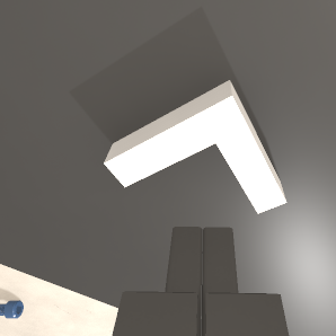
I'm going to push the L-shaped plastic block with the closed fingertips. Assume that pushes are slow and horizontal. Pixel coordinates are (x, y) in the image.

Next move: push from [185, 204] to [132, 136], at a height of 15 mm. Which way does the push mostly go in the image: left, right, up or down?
up

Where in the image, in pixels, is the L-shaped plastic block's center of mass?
[207, 148]

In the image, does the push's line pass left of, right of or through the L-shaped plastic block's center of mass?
Left of it

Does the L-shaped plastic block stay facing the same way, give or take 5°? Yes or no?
No
